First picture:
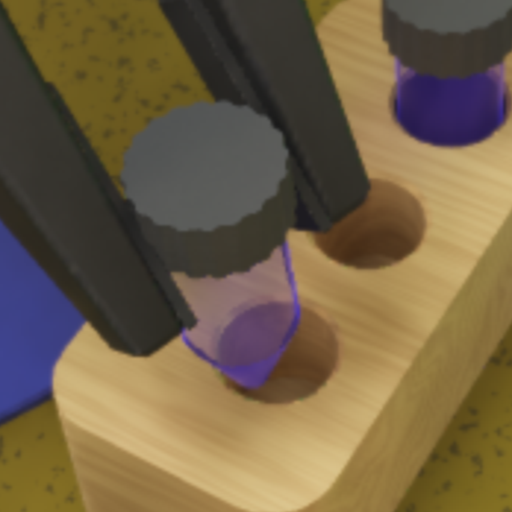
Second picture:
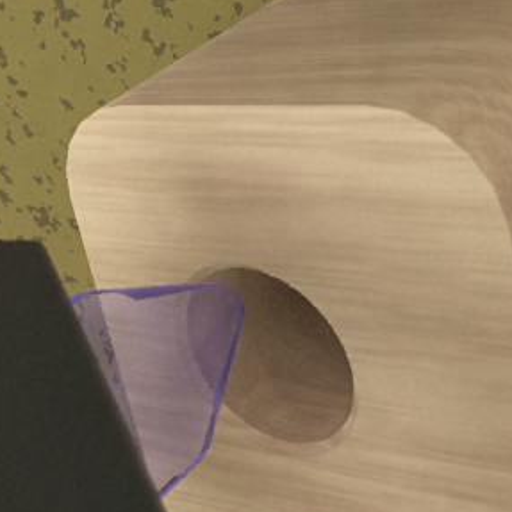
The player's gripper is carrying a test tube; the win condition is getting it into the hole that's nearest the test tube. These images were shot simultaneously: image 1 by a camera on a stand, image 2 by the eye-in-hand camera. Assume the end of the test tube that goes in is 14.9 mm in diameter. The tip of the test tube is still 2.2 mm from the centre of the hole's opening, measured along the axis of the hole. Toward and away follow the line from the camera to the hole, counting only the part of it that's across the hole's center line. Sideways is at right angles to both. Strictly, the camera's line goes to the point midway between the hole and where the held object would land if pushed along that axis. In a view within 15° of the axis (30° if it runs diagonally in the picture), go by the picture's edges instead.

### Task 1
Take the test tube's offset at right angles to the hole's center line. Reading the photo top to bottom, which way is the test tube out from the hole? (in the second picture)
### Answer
Toward the top
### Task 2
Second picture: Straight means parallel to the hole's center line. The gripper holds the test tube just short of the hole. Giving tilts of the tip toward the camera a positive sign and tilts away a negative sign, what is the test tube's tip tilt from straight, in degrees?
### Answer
-3°
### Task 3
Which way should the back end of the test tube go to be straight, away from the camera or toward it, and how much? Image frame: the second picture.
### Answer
Away from the camera, 3 degrees.
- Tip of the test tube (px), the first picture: [252, 375]
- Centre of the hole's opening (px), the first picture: [276, 348]
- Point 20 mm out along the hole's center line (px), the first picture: [266, 255]
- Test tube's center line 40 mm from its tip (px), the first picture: [207, 177]
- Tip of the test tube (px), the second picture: [224, 303]
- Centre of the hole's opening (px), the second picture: [261, 360]
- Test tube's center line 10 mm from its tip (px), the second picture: [153, 361]
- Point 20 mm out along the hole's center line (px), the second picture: [111, 496]
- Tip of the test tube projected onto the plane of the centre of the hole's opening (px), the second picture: [239, 290]
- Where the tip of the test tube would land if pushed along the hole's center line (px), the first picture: [253, 385]
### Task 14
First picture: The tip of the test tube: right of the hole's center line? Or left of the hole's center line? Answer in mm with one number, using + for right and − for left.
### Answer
-3
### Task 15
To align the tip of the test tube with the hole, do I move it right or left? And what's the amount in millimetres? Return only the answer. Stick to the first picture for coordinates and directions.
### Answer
Right, 3 mm
